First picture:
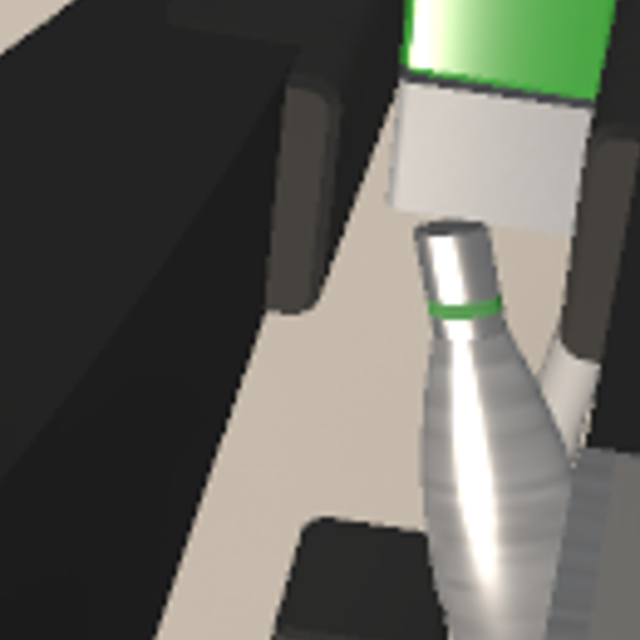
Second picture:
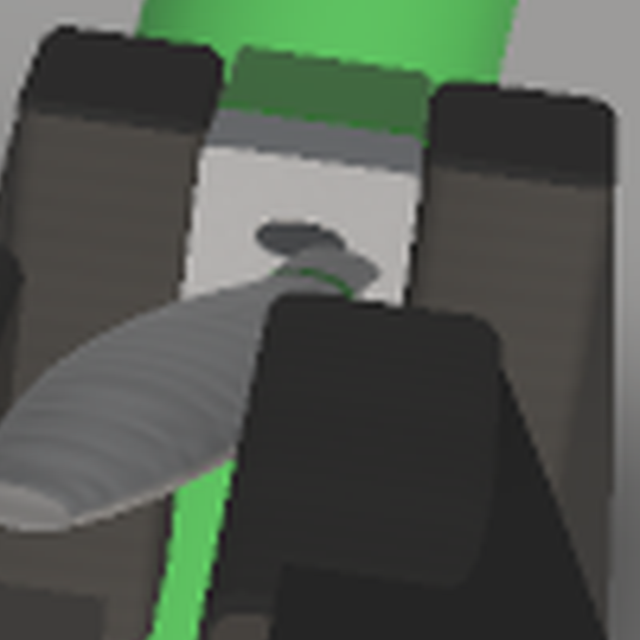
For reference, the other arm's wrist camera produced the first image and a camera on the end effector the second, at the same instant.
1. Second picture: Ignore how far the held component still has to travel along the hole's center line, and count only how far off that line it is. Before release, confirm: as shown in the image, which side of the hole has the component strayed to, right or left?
Right
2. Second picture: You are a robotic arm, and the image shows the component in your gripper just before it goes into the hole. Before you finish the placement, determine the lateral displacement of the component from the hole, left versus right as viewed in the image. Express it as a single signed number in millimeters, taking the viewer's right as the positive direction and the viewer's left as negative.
+2 mm
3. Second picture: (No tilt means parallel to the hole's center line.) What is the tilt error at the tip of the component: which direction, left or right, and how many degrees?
Right, 14.6°
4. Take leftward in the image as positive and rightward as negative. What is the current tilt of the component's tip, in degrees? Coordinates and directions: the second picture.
-14.6°
